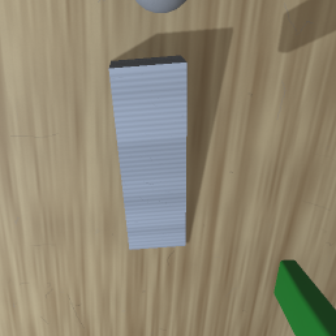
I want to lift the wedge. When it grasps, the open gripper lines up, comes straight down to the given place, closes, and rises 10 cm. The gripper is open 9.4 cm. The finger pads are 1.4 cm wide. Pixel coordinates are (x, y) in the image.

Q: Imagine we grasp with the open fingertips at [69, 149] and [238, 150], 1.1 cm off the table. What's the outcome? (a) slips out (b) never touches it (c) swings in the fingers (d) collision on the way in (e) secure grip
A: e
